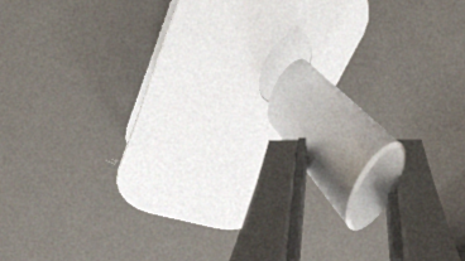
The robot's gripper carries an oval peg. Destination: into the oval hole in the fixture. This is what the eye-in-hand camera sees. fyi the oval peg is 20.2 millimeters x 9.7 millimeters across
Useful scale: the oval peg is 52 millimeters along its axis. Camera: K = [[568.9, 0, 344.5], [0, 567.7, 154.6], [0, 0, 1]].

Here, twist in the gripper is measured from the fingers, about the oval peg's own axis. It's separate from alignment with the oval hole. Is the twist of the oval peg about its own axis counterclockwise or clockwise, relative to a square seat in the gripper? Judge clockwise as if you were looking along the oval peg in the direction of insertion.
clockwise
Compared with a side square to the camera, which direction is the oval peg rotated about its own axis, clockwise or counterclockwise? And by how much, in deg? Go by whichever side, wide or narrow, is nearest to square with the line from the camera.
26° counterclockwise
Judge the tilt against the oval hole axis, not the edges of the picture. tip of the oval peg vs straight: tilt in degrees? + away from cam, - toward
+4°
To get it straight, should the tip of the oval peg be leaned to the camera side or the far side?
Lean it 4° to the camera side.
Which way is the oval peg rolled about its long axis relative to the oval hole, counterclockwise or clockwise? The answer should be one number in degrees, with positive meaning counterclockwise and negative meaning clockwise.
-2
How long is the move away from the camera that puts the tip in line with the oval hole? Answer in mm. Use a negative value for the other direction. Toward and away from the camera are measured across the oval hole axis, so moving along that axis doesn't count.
-4
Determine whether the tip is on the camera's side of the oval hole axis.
no
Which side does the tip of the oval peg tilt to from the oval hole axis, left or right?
left
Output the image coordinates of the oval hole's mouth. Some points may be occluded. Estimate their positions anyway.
(285,69)
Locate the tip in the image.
(288,92)
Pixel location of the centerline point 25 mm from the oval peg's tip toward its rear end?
(324,131)
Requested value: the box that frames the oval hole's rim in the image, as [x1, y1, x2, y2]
[258, 31, 312, 103]
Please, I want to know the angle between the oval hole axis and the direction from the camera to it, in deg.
28
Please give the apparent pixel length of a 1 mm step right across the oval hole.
3.7
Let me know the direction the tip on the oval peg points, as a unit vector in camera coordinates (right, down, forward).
[-0.41, -0.45, 0.79]
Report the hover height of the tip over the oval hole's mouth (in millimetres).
5
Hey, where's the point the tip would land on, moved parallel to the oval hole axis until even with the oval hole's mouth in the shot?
(286,82)
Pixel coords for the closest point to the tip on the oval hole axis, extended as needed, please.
(287,78)
